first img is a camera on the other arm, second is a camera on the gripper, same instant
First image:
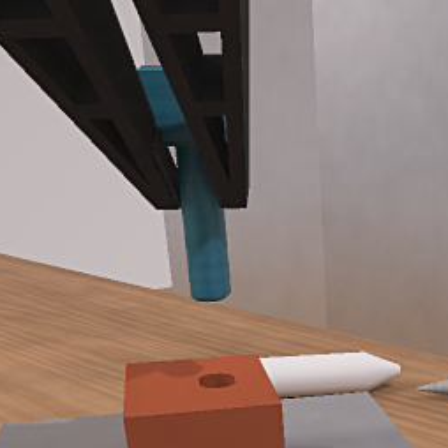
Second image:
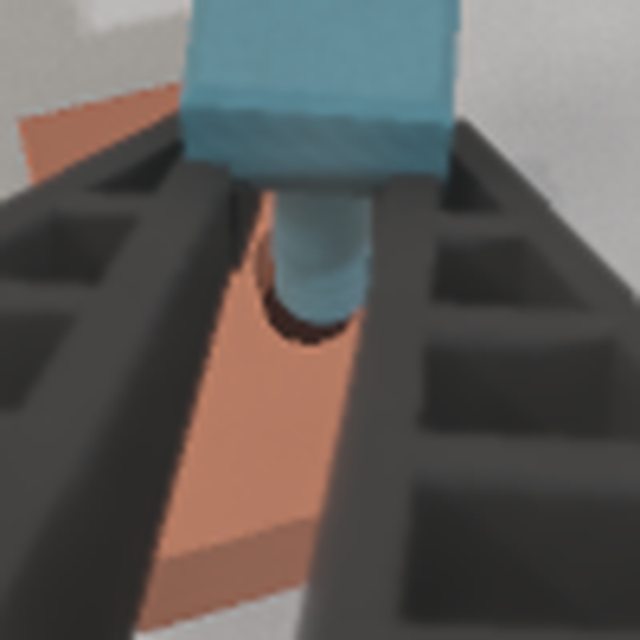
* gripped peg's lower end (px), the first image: (211, 297)
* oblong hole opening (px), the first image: (217, 380)
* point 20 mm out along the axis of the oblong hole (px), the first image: (208, 296)
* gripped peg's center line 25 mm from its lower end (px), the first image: (200, 177)
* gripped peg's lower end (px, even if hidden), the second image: (326, 256)
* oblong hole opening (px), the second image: (305, 280)
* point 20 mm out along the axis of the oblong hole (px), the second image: (302, 194)
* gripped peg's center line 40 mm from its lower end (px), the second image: (328, 28)
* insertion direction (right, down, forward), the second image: [-0.13, 0.47, 0.88]
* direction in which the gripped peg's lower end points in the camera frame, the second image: [-0.13, 0.47, 0.87]
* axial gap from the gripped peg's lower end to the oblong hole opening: 20.9 mm
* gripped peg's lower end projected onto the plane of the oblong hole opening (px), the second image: (327, 341)
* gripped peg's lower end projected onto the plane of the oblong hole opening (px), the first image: (220, 387)
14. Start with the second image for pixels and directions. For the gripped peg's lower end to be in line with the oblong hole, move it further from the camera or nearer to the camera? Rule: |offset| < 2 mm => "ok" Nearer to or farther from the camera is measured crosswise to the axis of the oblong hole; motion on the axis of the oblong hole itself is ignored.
further
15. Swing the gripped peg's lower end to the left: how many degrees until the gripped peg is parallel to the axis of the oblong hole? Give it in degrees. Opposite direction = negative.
0
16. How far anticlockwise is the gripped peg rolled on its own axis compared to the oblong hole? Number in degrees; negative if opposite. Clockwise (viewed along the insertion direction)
-20
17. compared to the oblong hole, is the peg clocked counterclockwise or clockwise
clockwise
